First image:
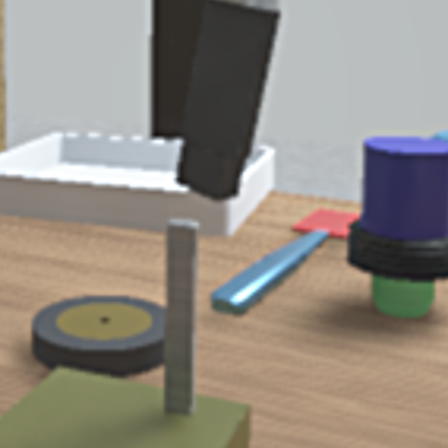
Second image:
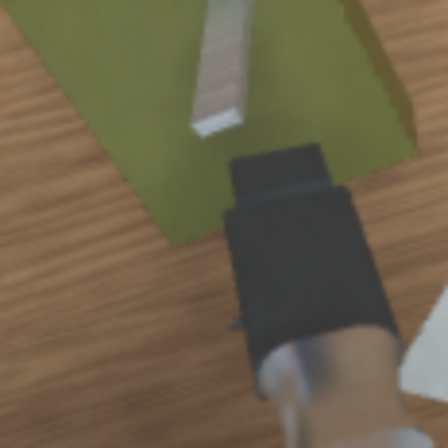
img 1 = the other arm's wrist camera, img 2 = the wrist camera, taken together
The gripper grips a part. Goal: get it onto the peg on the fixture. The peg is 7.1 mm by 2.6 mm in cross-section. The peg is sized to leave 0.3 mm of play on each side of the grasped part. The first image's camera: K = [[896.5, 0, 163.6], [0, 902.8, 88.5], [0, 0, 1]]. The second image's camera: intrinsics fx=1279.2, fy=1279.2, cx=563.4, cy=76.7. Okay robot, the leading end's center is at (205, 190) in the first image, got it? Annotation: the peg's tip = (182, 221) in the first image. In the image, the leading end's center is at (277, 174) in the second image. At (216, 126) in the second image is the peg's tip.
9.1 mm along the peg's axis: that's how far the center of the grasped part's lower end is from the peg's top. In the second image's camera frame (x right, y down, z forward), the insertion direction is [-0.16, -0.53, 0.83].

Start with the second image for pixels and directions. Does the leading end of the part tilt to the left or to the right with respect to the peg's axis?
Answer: Left

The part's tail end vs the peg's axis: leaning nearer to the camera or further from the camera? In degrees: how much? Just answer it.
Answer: Nearer, 5 degrees

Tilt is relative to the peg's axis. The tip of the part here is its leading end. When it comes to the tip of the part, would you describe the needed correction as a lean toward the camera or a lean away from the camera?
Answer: Toward

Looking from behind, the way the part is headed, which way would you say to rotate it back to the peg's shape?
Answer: Counterclockwise.

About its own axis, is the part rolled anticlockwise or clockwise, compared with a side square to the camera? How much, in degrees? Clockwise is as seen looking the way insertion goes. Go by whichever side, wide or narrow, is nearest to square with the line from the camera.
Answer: Clockwise, 5 degrees
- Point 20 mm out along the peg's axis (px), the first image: (184, 135)
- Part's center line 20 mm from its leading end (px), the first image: (223, 103)
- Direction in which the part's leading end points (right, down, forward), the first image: [-0.18, 0.96, 0.19]
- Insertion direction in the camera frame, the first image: [-0.02, 0.99, 0.12]
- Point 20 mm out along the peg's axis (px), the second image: (206, 212)
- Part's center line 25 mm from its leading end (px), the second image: (306, 279)
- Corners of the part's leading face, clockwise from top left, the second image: (227, 158), (319, 140), (325, 189), (236, 207)
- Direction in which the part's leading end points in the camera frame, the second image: [-0.33, -0.46, 0.82]
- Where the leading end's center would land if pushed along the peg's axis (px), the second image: (279, 137)
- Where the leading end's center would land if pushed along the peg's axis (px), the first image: (204, 231)

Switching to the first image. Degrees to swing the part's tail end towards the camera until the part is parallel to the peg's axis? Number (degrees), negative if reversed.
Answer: -4
